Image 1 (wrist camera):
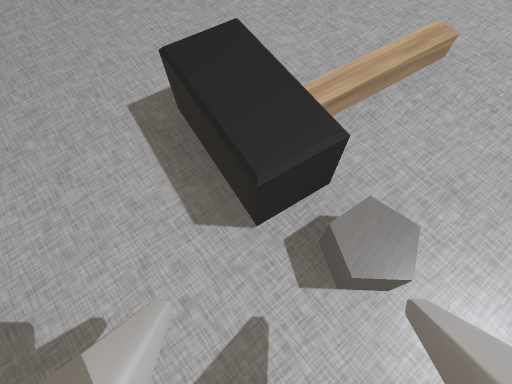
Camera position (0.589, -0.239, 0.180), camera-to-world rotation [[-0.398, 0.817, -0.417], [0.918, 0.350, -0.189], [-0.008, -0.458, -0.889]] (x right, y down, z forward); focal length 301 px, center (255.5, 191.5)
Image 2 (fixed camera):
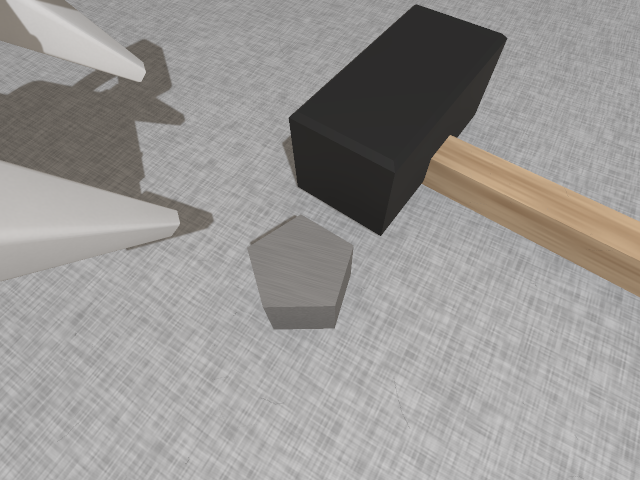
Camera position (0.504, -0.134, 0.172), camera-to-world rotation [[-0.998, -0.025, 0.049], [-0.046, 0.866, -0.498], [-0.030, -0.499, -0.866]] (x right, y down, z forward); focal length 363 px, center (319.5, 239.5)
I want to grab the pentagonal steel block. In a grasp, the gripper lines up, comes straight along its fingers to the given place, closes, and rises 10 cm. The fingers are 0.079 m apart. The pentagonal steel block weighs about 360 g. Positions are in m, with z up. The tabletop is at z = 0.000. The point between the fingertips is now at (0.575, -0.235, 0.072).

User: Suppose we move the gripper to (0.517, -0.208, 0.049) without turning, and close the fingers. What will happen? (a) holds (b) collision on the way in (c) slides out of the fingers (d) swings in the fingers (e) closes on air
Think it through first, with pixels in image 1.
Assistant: Open fingertips: (296, 218) and (465, 216)
Their height above the table: 0.049 m
Way in: clear.
Between the pads: nothing. They close 0.021 m to the side of it.
Answer: e

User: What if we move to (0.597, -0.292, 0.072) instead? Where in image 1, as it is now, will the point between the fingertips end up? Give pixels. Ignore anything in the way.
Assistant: (107, 301)

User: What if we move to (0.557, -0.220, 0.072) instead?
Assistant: (345, 277)

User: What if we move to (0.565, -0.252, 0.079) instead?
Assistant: (253, 256)
